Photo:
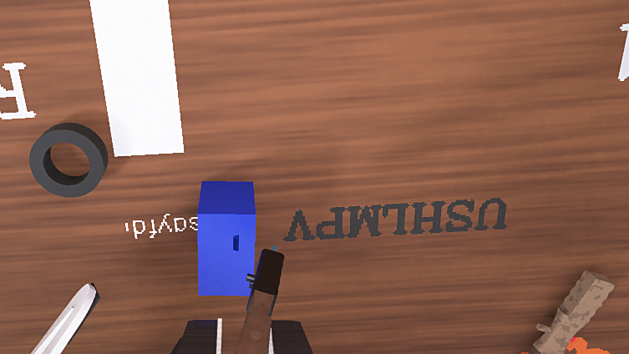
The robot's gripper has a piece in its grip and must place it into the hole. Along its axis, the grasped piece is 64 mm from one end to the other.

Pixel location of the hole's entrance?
[236, 243]
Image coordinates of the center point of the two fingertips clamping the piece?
[243, 327]
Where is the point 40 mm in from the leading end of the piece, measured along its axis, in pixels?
[254, 335]
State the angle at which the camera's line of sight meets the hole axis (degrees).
31.1 degrees
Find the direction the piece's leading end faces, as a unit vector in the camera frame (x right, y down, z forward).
[0.18, -0.34, 0.92]
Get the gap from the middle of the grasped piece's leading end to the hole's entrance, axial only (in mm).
6.1 mm
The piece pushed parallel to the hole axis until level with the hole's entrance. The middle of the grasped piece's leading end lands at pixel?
[271, 242]
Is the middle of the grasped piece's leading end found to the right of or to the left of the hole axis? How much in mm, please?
Right, 11.6 mm
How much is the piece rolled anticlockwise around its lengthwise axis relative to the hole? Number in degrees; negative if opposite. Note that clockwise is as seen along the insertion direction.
-11.5
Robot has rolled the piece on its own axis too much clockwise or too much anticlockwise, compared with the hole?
clockwise
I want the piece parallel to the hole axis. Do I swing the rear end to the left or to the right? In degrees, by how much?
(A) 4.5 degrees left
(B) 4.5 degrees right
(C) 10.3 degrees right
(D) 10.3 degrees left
C
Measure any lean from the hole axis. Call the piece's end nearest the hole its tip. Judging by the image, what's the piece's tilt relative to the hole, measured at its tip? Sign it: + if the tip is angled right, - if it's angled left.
10.3°
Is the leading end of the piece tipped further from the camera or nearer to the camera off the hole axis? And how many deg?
Further, 2.3 degrees
